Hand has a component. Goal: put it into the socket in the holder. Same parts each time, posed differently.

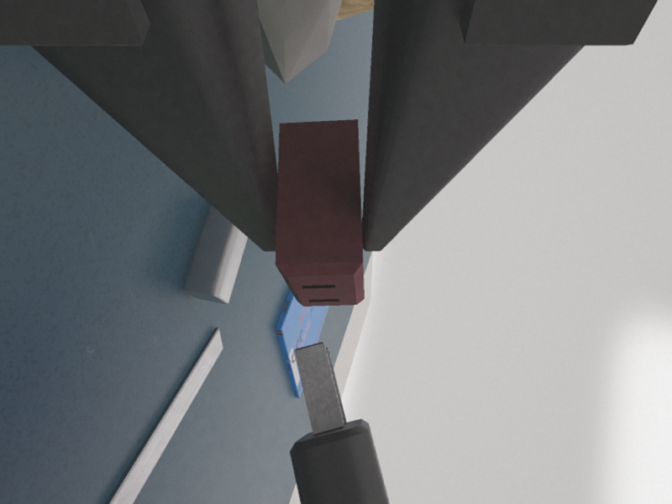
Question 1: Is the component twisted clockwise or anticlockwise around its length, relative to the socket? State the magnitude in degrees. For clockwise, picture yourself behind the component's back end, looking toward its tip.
0 degrees
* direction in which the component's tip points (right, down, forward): [-0.25, -0.92, 0.29]

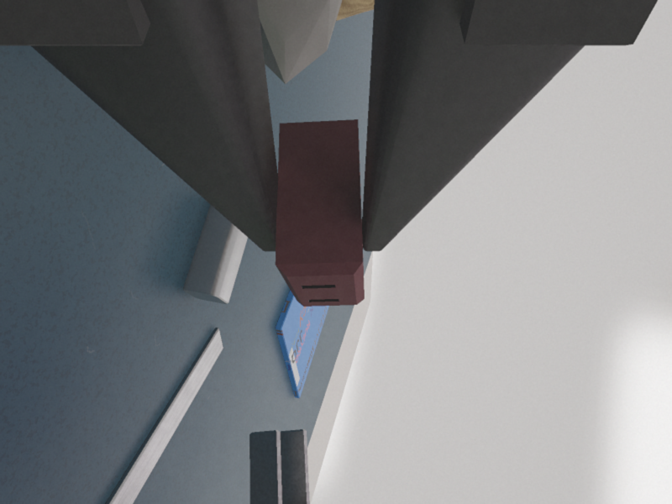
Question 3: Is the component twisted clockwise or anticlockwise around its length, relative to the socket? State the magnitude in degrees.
18 degrees anticlockwise
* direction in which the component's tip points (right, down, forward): [-0.07, -0.93, 0.36]

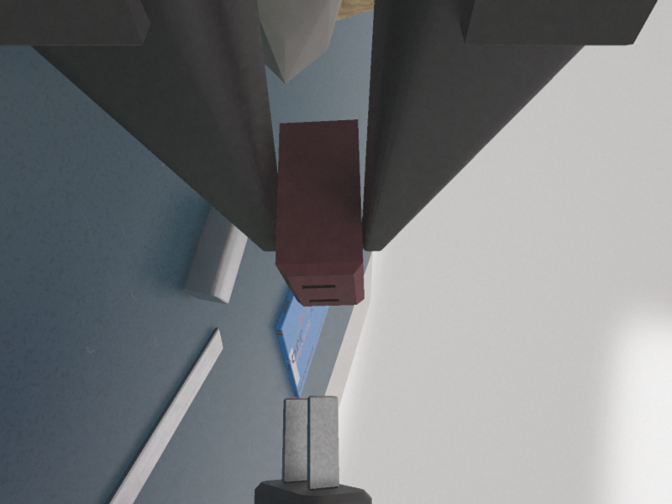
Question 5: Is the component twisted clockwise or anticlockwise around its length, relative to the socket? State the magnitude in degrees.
32 degrees clockwise
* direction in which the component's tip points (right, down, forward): [-0.01, -0.94, 0.33]

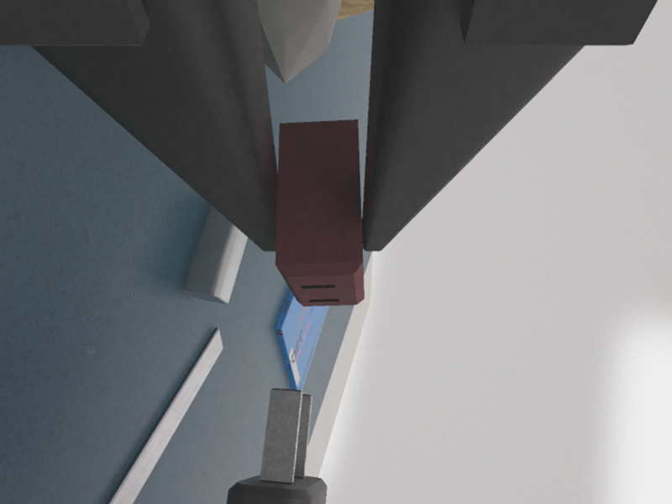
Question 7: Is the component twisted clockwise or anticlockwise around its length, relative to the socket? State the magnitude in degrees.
3 degrees anticlockwise
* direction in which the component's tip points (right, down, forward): [0.08, -0.93, 0.35]

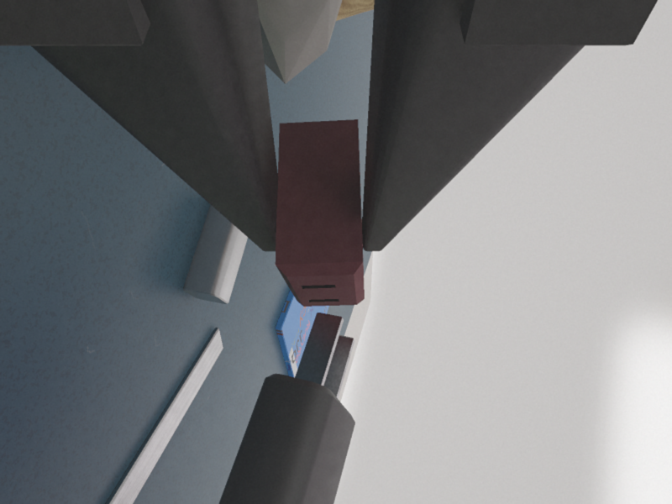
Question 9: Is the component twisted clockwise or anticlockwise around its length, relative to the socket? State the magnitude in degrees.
12 degrees anticlockwise
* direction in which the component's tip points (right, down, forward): [0.29, -0.84, 0.46]

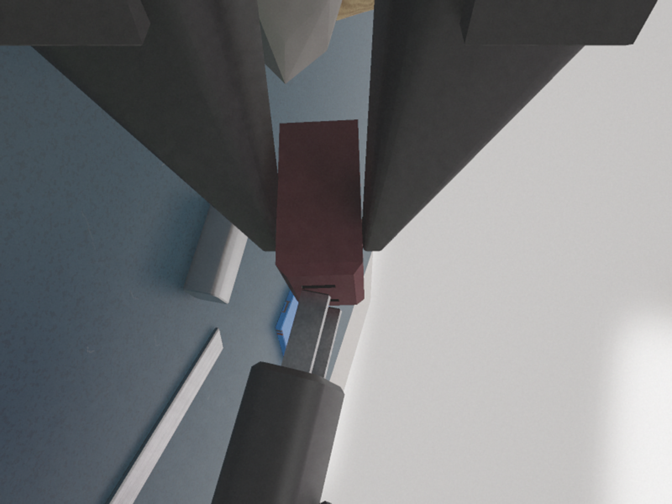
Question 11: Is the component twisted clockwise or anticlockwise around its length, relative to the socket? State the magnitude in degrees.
8 degrees anticlockwise
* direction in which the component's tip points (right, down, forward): [0.24, -0.92, 0.31]

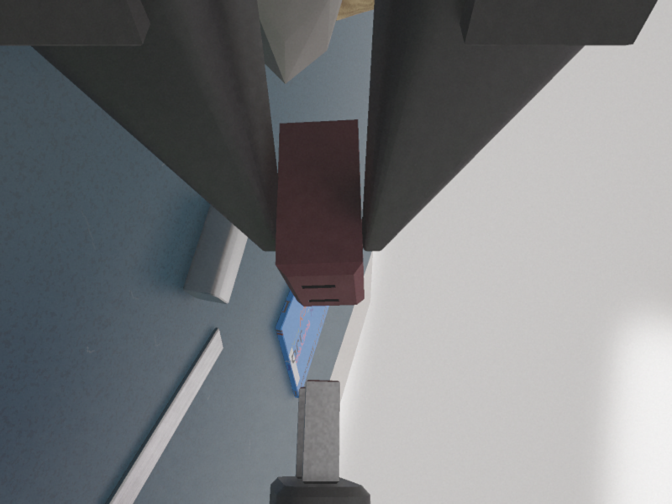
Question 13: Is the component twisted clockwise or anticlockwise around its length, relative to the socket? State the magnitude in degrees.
13 degrees clockwise
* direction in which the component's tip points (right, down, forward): [0.01, -0.93, 0.38]

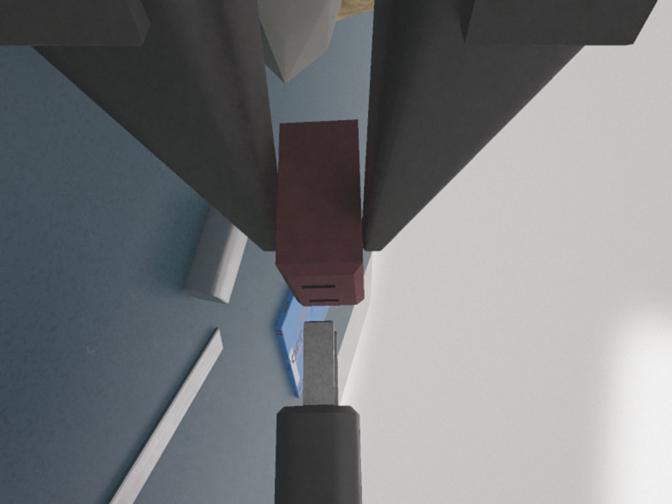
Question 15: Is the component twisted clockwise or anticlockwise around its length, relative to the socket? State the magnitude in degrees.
0 degrees
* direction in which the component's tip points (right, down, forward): [-0.02, -0.94, 0.34]
